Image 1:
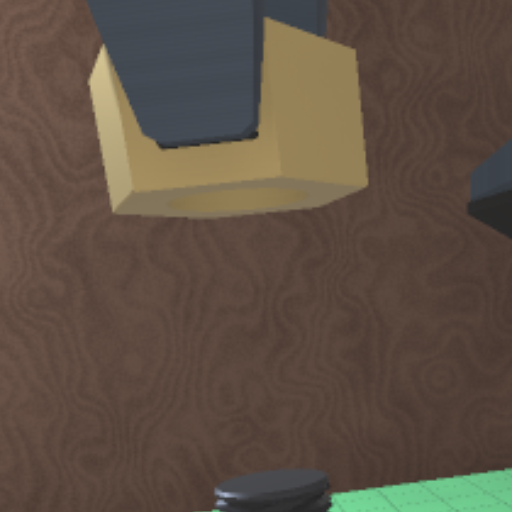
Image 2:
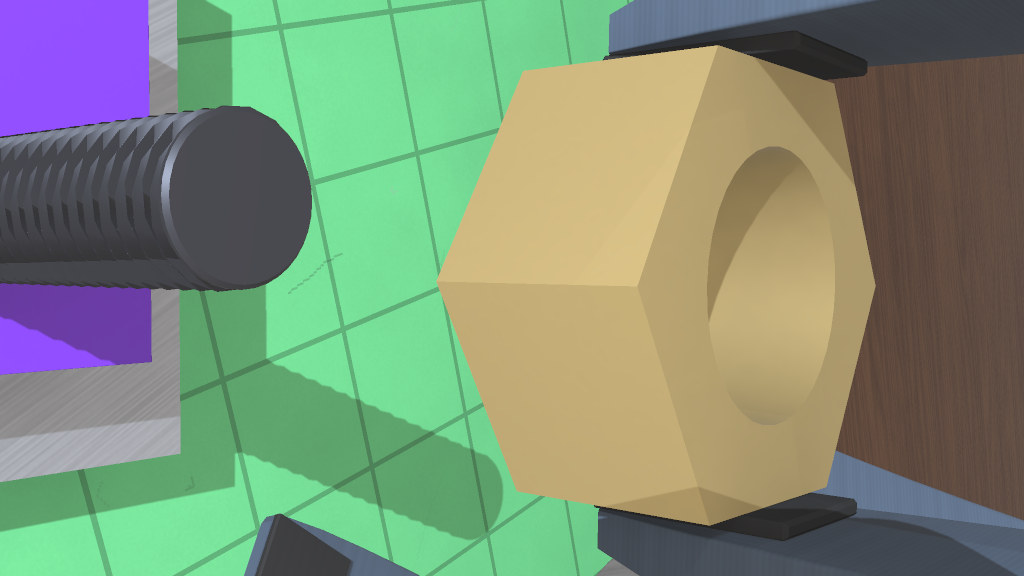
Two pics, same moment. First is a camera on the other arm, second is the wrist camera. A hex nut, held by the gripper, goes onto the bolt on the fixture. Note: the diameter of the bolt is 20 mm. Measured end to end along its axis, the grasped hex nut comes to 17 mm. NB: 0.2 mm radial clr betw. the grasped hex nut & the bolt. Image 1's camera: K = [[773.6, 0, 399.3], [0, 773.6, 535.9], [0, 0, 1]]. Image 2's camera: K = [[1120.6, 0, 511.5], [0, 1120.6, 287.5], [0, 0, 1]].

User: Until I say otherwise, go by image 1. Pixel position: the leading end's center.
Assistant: [239, 200]
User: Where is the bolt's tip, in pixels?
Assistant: [271, 480]
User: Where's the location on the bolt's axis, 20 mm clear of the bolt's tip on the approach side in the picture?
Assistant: [254, 358]
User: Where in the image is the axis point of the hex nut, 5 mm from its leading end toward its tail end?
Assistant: [233, 162]
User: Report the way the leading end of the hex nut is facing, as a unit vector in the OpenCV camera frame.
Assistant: [0.09, 0.95, 0.28]
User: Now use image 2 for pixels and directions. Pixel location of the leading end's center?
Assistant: [587, 281]
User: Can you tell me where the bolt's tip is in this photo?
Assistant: [244, 198]
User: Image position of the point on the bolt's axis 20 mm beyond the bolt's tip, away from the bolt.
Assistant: [376, 191]
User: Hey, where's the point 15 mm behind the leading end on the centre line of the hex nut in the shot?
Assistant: [752, 285]
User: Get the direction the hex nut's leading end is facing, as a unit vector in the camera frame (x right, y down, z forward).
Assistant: [-0.77, -0.02, 0.64]
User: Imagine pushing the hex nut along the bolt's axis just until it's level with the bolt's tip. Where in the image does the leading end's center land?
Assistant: [265, 275]
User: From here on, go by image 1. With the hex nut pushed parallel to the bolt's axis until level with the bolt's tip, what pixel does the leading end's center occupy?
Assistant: [279, 490]
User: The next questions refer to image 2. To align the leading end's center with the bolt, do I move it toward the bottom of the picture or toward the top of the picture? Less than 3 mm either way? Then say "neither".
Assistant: up
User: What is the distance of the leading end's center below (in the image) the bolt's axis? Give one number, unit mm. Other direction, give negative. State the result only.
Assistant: 8.1
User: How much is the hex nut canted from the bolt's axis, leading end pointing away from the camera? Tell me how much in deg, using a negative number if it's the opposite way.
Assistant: 0.0
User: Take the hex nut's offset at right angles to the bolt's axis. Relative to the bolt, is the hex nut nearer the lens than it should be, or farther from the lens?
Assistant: Farther
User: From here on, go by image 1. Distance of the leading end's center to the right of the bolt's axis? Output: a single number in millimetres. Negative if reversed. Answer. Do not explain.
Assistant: 1.0
